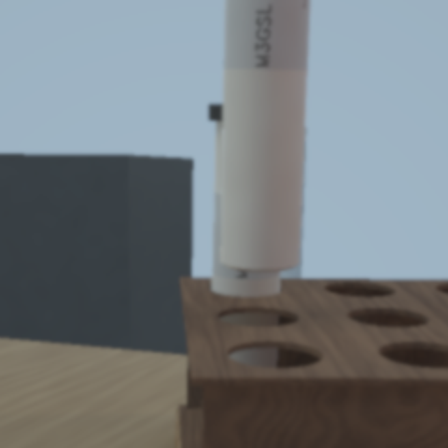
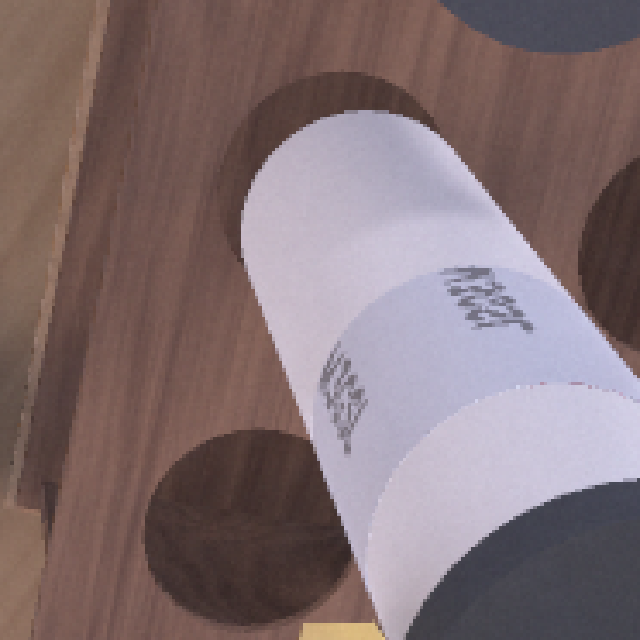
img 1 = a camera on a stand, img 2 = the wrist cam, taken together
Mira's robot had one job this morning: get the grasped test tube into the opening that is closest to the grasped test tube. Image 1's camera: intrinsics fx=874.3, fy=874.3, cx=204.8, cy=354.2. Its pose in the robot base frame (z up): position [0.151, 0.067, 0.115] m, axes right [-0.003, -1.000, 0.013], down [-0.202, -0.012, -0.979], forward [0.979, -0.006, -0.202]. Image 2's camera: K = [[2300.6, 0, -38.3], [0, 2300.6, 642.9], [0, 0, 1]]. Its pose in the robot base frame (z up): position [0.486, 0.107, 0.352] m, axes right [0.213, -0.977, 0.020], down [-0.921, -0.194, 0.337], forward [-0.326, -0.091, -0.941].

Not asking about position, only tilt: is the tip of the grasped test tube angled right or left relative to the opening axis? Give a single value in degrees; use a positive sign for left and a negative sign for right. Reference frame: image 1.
0
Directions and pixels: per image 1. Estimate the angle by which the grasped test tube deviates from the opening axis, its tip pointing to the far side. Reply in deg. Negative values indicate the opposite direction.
1
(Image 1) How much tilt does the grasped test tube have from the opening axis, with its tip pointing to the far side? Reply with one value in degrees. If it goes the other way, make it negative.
1
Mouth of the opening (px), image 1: (258, 316)
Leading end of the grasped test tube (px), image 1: (259, 264)
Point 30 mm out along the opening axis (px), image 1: (261, 231)
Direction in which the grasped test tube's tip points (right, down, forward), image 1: [-0.01, 0.95, 0.30]
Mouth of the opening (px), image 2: (333, 189)
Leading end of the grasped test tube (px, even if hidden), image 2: (357, 226)
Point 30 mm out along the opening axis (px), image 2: (374, 252)
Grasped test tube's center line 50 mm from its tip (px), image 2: (434, 362)
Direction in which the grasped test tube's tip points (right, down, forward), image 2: [0.00, -0.43, 0.90]
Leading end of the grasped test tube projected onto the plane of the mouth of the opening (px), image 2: (332, 188)
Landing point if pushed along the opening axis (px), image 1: (257, 316)
